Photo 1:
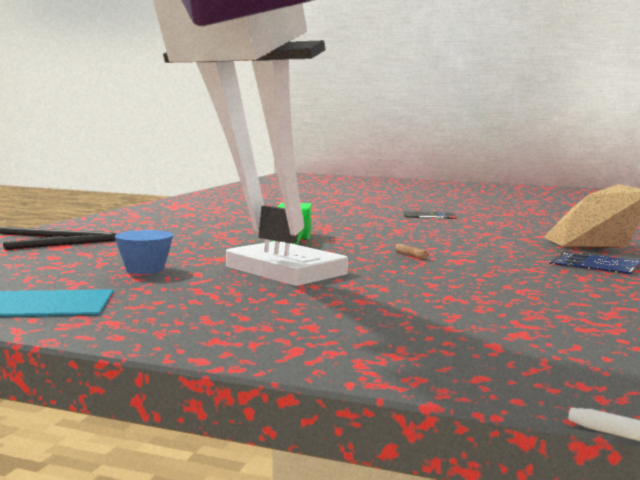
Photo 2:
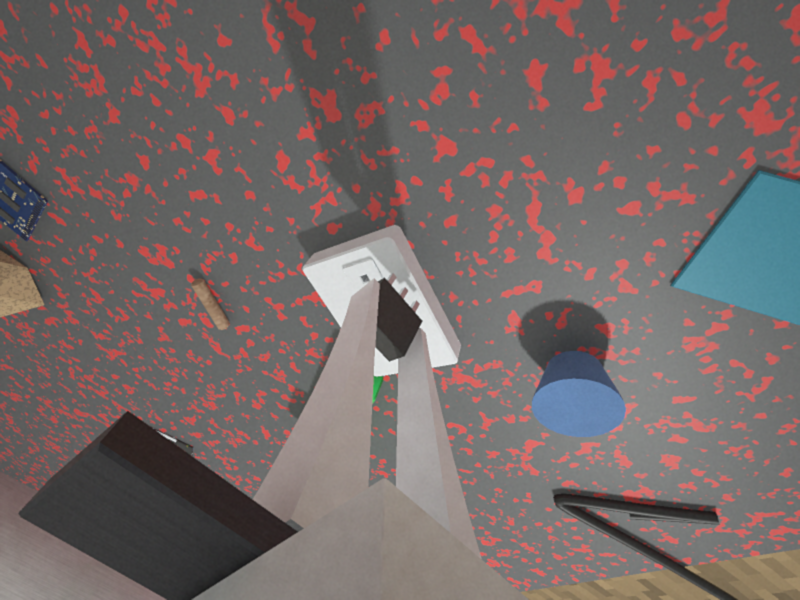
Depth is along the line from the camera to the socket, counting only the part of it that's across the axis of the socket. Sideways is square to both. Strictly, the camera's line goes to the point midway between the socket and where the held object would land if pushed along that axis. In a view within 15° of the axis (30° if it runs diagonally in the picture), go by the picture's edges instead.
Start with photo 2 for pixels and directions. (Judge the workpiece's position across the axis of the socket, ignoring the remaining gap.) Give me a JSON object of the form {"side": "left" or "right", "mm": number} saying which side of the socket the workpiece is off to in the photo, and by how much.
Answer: {"side": "right", "mm": 12.1}

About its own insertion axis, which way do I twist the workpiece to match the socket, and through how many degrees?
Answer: Clockwise, through 15 degrees.

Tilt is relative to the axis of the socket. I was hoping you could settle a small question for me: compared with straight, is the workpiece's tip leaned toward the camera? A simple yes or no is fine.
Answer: Yes

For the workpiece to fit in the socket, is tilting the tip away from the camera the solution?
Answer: Yes

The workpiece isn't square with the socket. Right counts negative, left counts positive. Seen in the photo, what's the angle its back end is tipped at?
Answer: 5°

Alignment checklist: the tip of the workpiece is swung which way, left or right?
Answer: right

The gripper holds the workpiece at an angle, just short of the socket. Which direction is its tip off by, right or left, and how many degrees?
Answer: Right, 5 degrees

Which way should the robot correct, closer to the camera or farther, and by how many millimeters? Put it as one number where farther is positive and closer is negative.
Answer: +12.0 mm

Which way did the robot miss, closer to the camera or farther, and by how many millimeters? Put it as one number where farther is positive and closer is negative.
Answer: -12.0 mm
